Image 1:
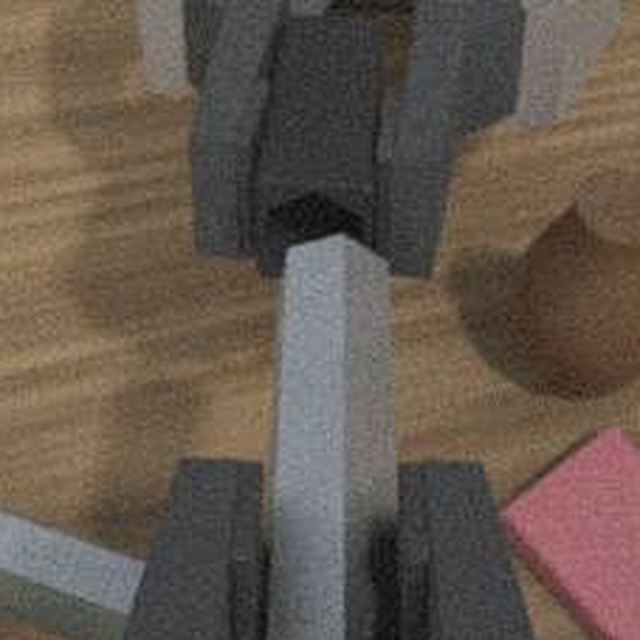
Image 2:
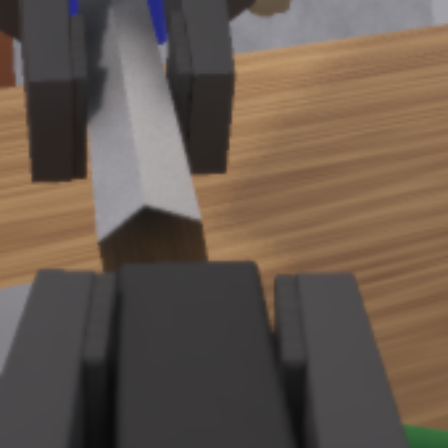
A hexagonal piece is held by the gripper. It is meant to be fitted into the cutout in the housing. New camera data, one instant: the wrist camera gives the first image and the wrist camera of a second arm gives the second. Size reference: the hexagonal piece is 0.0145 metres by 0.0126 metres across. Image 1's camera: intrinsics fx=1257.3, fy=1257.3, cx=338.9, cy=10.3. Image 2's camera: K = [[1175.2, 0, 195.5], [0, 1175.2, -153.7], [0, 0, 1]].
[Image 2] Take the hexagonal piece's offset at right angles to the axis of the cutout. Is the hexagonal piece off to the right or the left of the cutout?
It's off to the left.
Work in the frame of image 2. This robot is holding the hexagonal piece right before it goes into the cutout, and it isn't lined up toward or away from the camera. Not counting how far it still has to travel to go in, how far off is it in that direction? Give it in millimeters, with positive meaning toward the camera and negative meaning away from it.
+3 mm
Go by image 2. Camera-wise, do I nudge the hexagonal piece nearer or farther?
farther
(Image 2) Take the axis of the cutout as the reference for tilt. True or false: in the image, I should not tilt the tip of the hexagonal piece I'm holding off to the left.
False
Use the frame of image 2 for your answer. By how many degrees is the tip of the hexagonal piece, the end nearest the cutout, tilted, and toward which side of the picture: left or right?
3° to the right
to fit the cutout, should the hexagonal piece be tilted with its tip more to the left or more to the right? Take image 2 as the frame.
left
